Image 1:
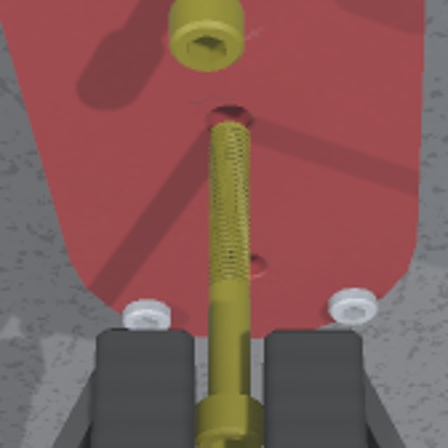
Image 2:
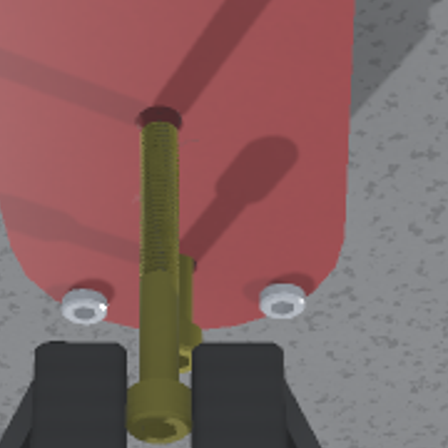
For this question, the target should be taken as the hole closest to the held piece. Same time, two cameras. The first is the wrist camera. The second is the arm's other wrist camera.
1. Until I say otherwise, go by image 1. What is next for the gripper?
It's lined up and straight, so push it straight in.
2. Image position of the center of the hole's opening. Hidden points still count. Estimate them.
(229, 121)
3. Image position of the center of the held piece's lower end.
(229, 133)
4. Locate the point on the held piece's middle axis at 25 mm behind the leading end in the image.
(229, 426)
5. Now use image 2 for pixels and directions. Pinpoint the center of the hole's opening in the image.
(159, 122)
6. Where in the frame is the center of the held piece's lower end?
(159, 132)
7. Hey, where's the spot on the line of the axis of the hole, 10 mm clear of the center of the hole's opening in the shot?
(157, 224)
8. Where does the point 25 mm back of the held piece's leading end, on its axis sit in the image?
(159, 410)
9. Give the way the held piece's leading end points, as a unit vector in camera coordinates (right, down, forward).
[0.00, -0.87, 0.50]
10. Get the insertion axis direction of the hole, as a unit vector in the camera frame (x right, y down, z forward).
[0.01, -0.86, 0.50]
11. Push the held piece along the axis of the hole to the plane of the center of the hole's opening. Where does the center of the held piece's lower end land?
(159, 122)
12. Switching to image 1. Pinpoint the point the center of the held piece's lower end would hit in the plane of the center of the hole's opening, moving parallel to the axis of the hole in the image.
(229, 121)
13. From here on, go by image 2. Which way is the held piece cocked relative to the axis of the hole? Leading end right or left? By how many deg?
Left, 1 degree
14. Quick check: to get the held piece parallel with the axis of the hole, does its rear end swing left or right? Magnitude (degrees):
Left, 1 degree
